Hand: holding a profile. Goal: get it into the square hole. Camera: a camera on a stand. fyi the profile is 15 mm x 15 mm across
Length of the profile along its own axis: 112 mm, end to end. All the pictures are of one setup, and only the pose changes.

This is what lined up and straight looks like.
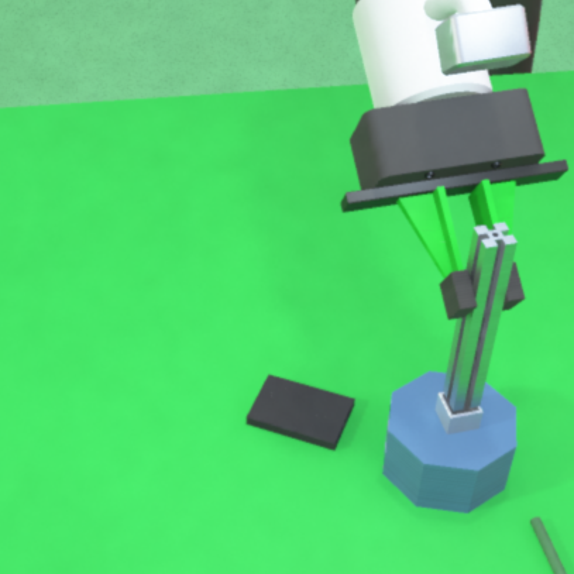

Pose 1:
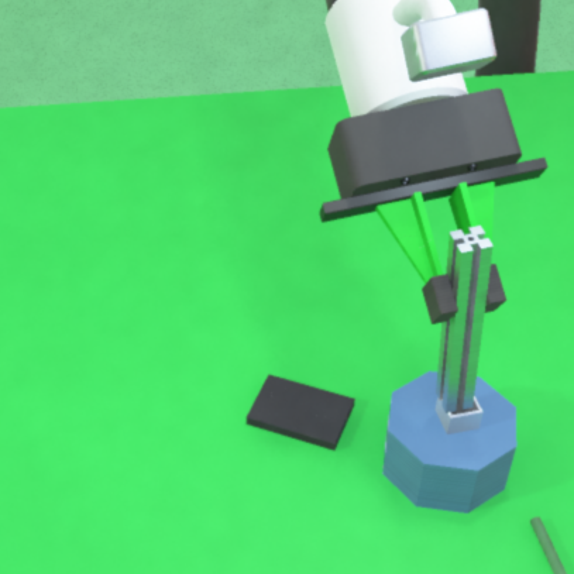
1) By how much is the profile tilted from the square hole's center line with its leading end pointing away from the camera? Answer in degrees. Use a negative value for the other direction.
2

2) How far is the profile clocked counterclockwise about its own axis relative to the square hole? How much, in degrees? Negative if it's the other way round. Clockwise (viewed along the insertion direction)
0

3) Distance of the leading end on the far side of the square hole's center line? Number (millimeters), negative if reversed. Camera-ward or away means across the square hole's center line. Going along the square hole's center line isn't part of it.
-1.6

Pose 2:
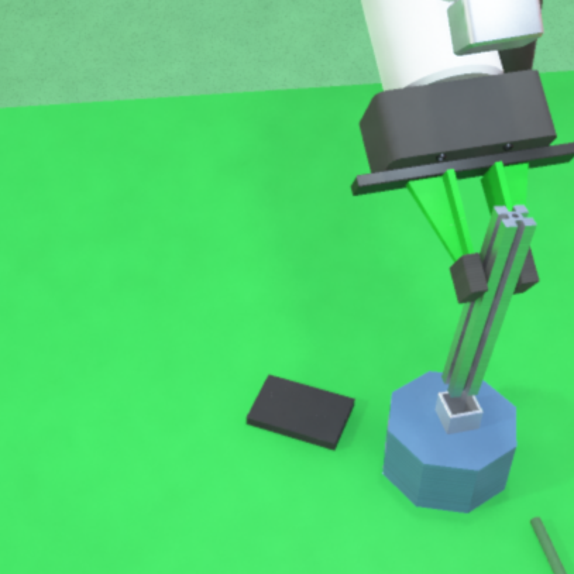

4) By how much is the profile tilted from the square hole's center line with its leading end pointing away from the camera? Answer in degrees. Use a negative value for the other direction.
-3

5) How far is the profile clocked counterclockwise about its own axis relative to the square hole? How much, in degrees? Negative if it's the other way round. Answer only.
-1

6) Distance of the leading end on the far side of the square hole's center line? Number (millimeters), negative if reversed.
0.3

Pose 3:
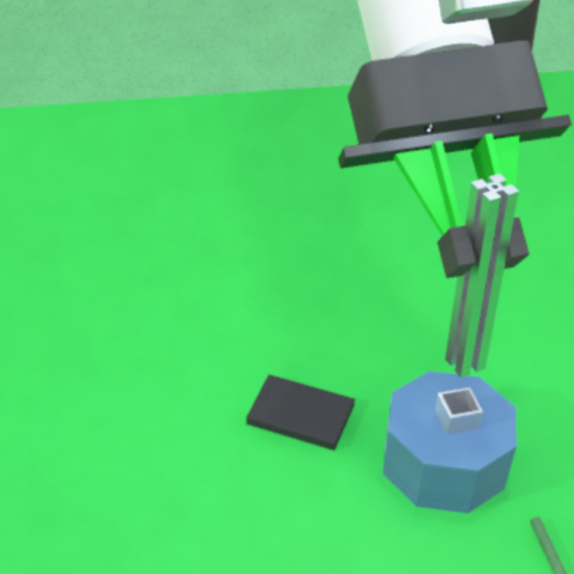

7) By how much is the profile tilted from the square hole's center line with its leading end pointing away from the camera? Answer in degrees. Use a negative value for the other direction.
-1

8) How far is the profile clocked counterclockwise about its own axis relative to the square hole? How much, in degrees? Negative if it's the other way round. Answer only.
11

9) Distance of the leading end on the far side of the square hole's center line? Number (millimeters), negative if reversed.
3.0

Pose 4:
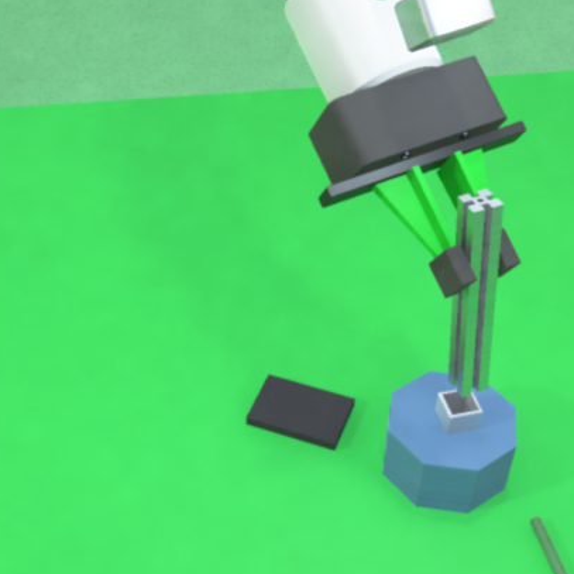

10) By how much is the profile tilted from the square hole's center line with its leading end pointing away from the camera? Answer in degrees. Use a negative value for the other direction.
-5

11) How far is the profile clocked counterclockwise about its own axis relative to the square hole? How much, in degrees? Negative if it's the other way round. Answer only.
7

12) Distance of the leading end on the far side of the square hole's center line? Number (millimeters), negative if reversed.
-1.9

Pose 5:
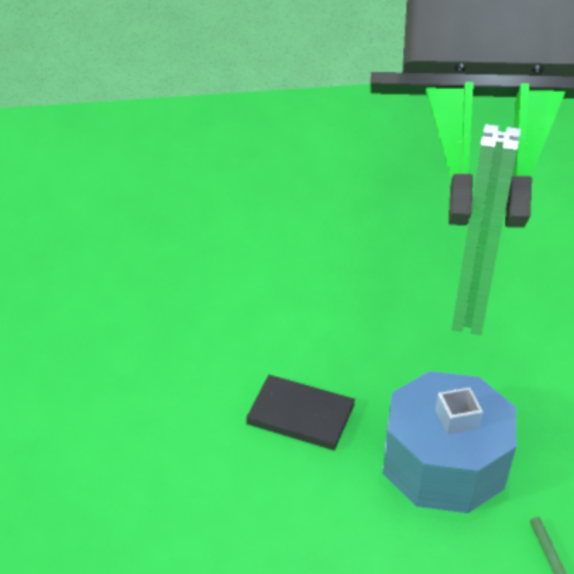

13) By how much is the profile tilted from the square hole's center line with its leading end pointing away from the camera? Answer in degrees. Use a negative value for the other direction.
1

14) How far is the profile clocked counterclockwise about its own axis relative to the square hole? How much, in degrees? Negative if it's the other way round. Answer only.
-29

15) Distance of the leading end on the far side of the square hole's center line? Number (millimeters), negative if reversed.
6.0

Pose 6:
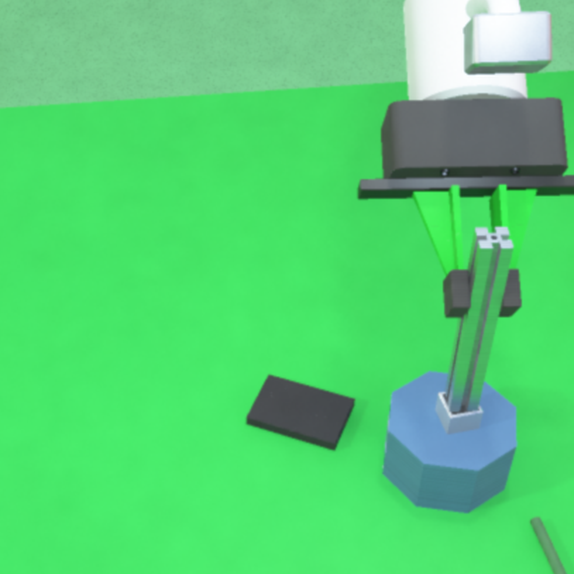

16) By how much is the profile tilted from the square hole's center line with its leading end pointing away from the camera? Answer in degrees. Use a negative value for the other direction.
0

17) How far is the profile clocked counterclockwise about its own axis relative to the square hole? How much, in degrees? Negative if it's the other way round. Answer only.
-12

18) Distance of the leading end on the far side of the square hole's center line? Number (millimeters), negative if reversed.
0.1

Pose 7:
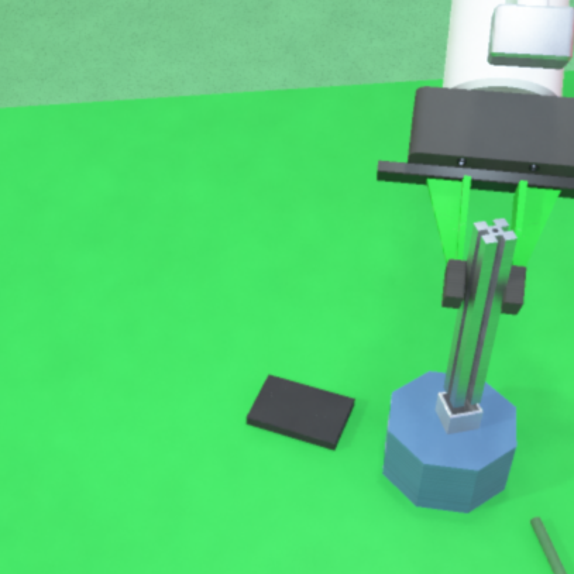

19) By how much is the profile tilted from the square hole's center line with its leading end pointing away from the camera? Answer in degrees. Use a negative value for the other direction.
0

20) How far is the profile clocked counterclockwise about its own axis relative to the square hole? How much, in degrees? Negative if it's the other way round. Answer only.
0

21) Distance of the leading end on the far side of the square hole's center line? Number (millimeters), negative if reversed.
0.1
